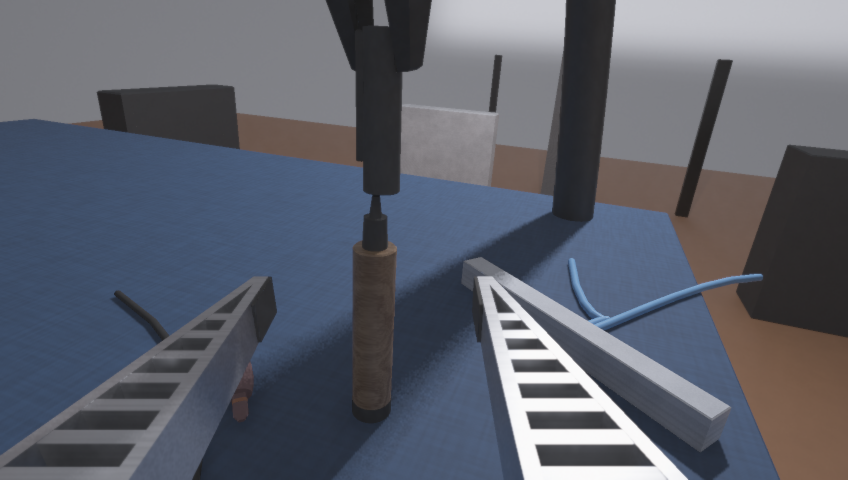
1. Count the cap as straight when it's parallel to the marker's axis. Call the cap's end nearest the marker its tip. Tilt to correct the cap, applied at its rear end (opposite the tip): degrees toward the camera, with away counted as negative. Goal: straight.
2°
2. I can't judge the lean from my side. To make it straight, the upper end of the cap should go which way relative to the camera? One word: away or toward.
toward
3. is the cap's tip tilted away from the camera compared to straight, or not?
no
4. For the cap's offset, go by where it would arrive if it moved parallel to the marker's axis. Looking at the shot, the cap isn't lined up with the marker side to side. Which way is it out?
Right
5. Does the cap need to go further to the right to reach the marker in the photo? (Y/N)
N
